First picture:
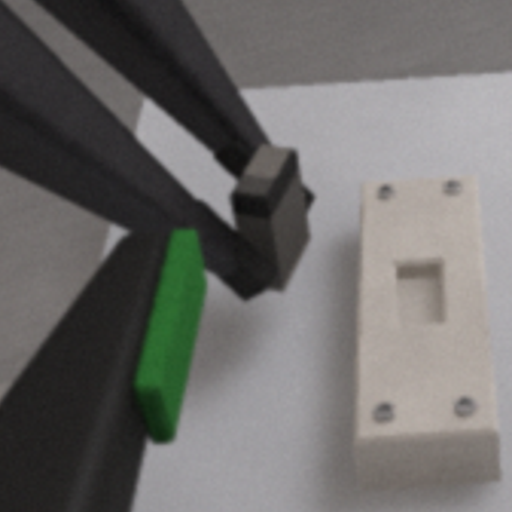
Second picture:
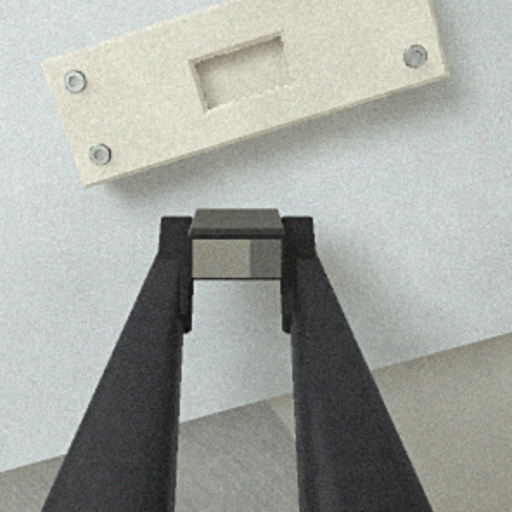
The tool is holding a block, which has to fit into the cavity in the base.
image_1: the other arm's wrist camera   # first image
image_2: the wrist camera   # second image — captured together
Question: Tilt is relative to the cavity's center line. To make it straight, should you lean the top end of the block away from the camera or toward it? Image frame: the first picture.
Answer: away
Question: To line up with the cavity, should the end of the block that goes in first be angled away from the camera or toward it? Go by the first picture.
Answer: toward
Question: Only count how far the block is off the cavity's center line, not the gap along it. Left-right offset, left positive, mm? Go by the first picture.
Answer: 26.1 mm
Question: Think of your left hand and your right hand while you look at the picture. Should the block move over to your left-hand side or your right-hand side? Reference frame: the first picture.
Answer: It should move over to the right-hand side.
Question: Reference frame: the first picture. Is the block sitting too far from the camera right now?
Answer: Yes
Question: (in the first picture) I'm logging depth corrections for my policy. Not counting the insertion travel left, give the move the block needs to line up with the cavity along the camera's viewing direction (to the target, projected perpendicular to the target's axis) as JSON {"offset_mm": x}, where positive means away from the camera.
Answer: {"offset_mm": -12.9}
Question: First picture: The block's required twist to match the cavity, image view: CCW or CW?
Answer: CCW
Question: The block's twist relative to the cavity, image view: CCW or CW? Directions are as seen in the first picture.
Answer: CW
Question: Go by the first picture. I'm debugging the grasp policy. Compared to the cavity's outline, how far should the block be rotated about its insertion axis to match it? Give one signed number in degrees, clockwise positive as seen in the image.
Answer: -17.1°
